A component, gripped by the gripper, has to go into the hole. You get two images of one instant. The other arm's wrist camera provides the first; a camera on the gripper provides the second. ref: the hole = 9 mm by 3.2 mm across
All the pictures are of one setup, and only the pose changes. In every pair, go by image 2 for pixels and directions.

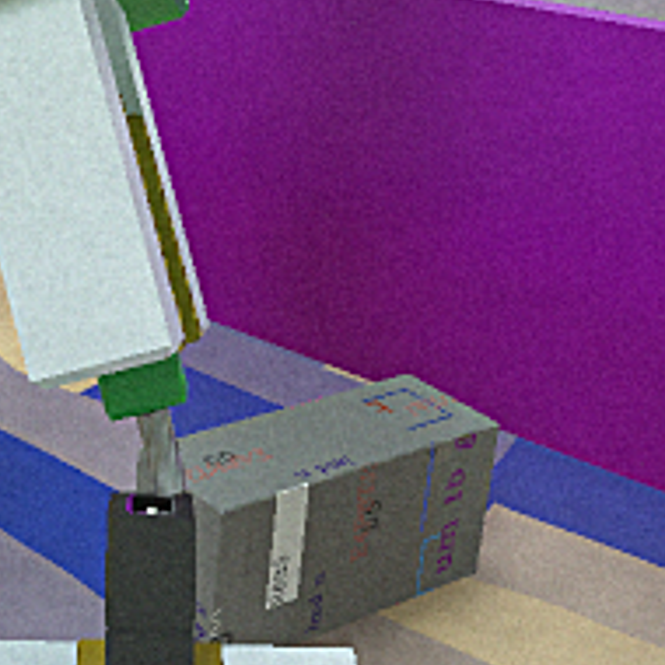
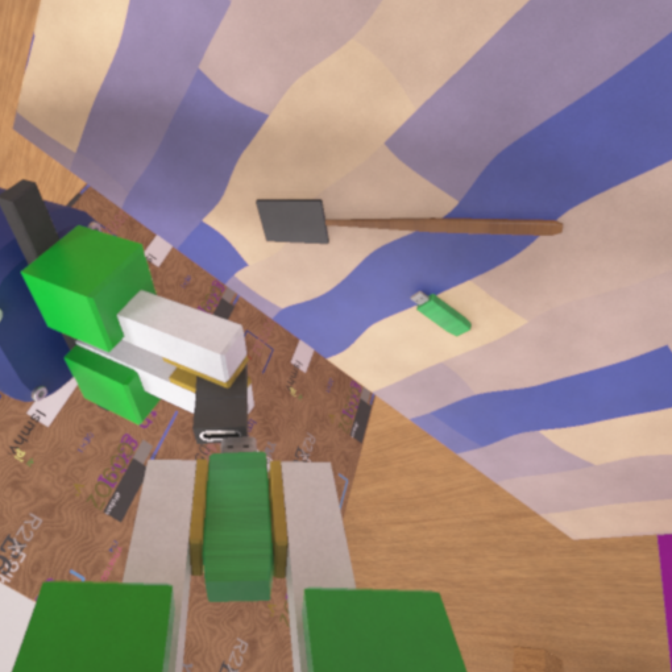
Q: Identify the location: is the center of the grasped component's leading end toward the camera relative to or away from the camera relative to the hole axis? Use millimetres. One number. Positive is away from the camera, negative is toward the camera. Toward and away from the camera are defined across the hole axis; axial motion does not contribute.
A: 1.3
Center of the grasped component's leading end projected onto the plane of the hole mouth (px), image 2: (238, 438)
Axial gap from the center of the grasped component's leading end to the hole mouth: 0.5 mm

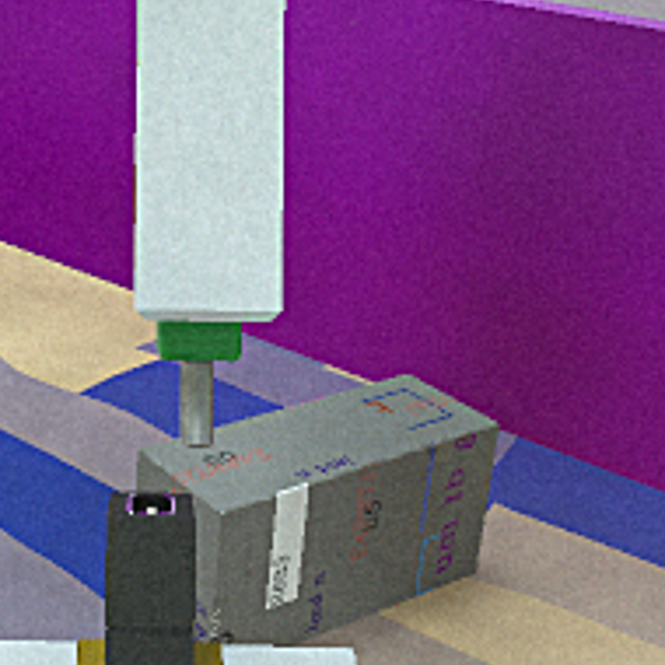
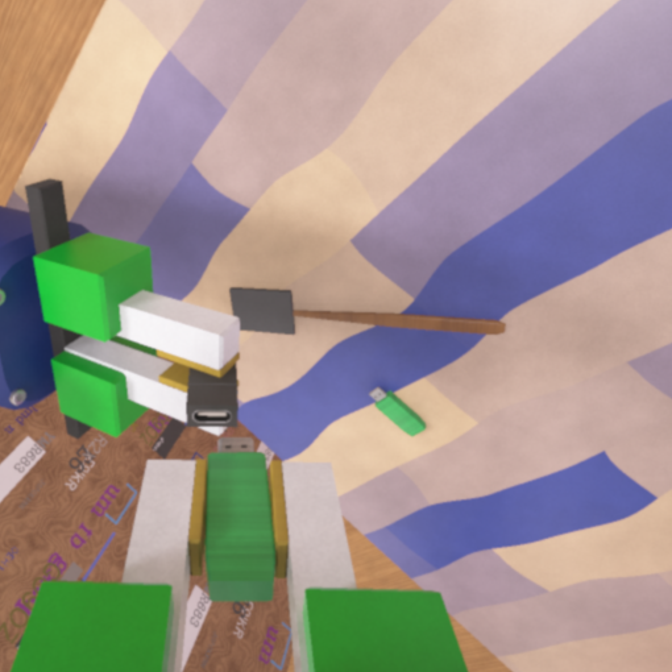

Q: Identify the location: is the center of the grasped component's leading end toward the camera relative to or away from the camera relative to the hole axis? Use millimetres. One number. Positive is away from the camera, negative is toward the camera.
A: 3.7
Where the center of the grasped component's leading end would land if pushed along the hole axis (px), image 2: (235, 428)
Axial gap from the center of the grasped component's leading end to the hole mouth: 4.3 mm

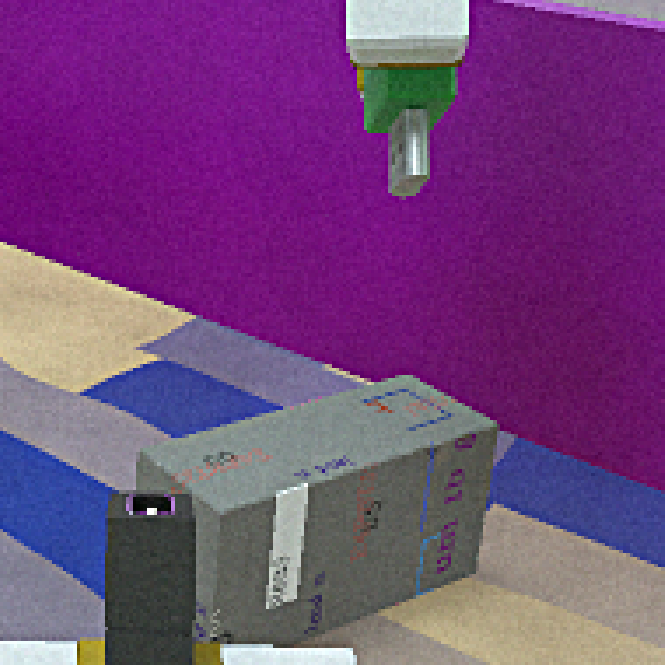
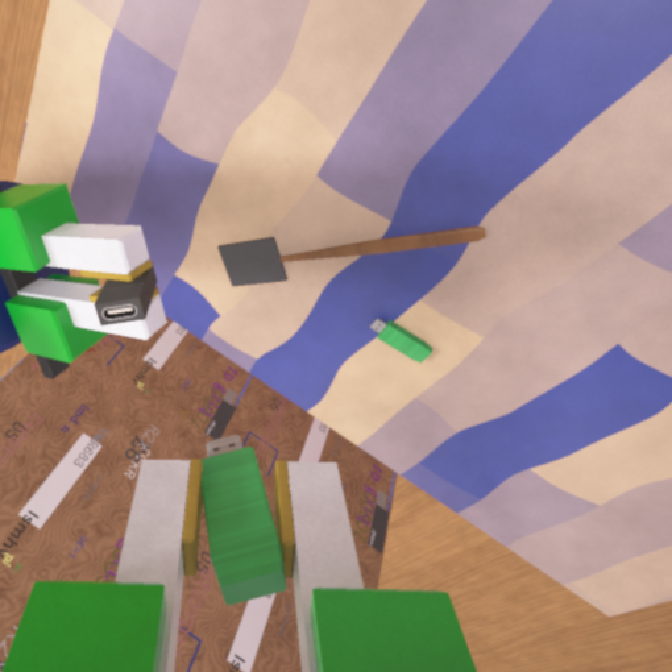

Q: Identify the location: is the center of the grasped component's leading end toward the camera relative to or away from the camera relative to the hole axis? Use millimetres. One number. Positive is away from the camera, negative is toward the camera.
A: 13.2
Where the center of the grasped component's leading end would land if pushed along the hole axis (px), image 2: (226, 375)
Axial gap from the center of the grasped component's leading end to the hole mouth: 26.5 mm
